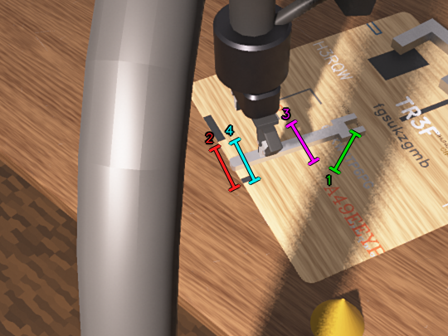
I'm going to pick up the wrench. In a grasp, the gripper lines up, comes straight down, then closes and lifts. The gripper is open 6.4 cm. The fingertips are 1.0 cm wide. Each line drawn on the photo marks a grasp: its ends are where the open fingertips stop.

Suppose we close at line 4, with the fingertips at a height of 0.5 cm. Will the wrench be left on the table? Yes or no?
No
